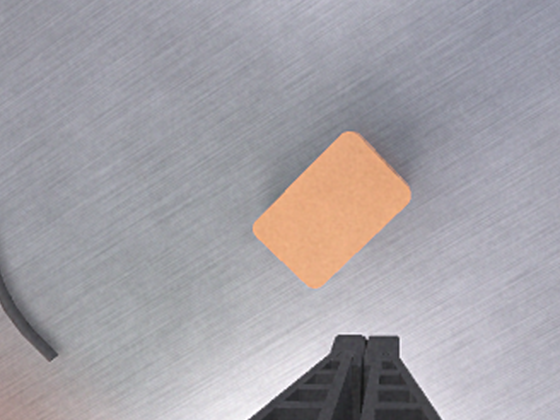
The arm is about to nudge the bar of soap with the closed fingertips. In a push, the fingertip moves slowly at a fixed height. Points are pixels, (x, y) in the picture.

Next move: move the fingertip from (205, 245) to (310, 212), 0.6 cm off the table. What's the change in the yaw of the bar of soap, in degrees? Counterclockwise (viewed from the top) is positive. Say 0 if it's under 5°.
0
